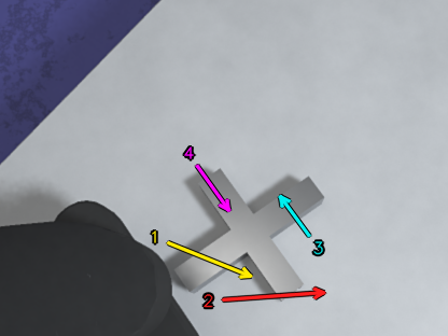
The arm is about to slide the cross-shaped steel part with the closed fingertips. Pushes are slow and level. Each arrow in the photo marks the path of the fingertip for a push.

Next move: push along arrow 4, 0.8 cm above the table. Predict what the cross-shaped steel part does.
It slides along with almost no turn.
